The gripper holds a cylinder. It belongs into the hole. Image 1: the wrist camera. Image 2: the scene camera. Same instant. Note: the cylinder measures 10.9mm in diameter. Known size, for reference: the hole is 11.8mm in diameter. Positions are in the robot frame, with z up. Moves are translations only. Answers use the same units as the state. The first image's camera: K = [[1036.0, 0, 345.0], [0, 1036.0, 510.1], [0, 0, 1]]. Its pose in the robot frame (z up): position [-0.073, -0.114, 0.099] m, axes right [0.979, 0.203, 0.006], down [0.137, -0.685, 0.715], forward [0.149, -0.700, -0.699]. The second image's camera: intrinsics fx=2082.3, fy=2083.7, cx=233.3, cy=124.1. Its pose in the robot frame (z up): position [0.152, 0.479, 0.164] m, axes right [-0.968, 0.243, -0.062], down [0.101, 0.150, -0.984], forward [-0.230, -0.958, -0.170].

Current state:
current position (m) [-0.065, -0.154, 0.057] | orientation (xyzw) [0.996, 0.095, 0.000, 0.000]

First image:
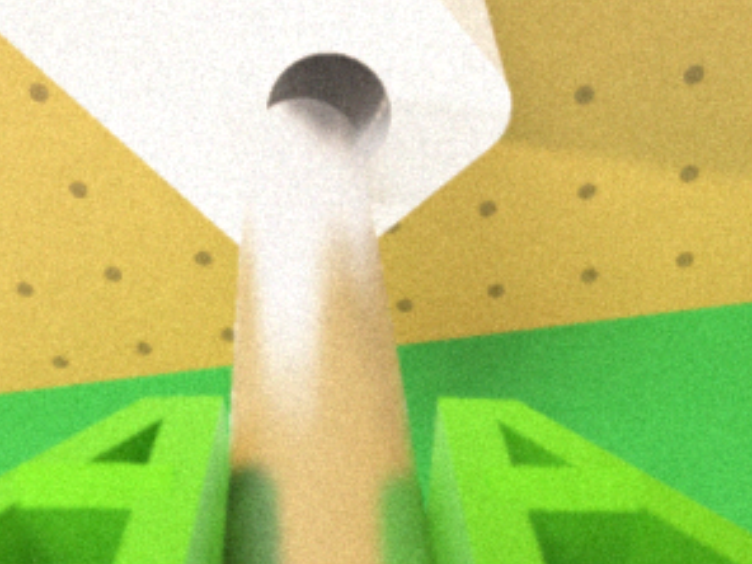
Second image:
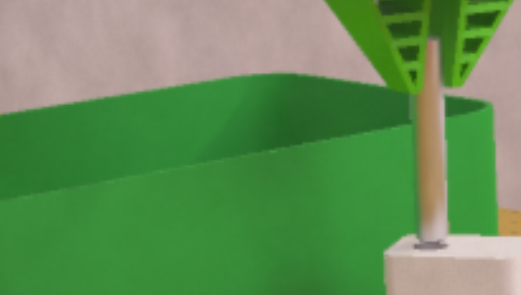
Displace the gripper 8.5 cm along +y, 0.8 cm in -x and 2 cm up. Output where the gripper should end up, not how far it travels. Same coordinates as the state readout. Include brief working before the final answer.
Now at [-0.065, -0.154, 0.057]
Move by [-0.008, 0.085, 0.020]
x: -0.065 - 0.008 = -0.073
y: -0.154 + 0.085 = -0.069
z: 0.057 + 0.020 = 0.077
Answer: [-0.073, -0.069, 0.077]
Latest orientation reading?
[0.996, 0.095, 0.000, 0.000]
